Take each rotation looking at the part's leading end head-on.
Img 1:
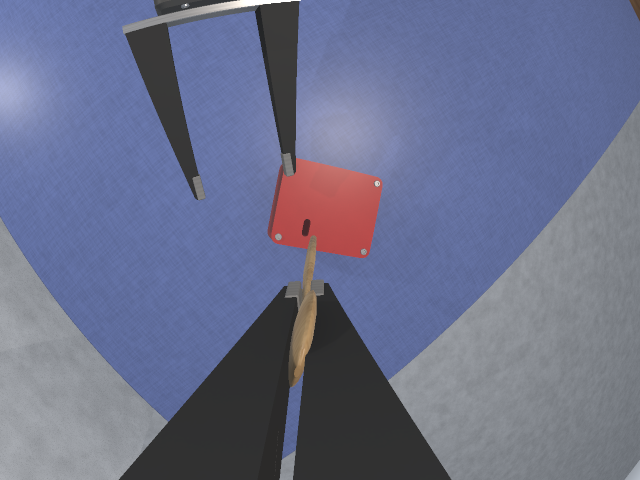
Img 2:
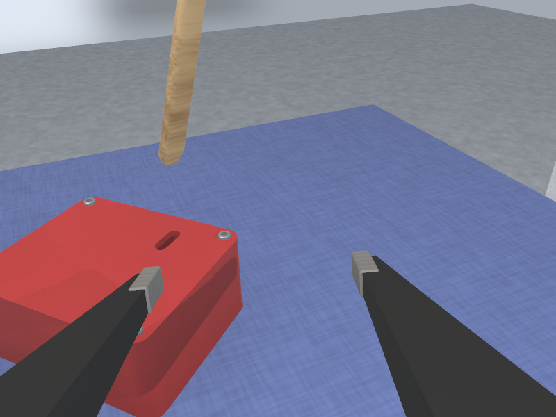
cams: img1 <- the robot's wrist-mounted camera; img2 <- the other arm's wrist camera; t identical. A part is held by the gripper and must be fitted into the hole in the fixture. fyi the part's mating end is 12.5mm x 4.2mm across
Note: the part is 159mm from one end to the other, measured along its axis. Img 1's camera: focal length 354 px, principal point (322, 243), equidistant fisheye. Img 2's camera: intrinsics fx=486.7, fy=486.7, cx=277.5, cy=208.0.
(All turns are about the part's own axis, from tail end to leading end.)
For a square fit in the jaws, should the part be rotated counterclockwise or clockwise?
clockwise
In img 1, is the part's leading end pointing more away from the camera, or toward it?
away
